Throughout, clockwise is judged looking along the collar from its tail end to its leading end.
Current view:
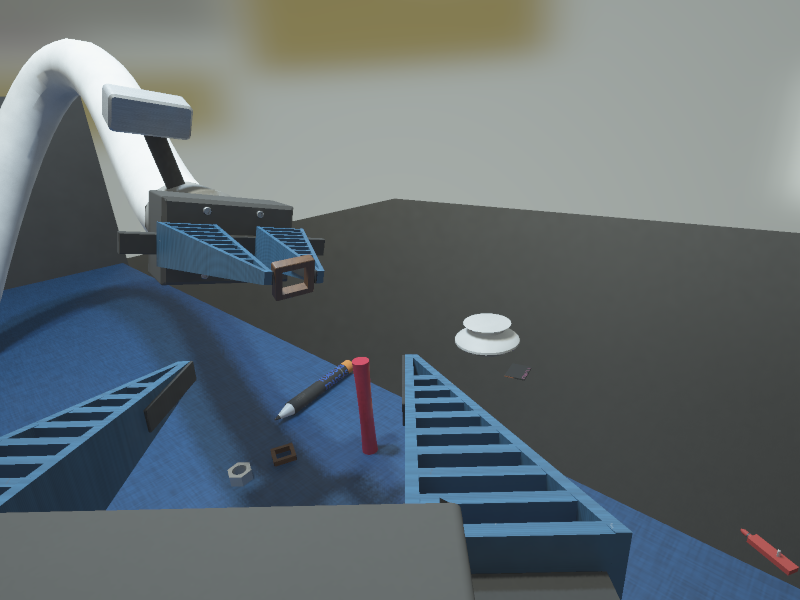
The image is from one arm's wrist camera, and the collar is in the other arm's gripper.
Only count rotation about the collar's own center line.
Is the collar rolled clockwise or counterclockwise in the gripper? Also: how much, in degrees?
clockwise, 14 deg
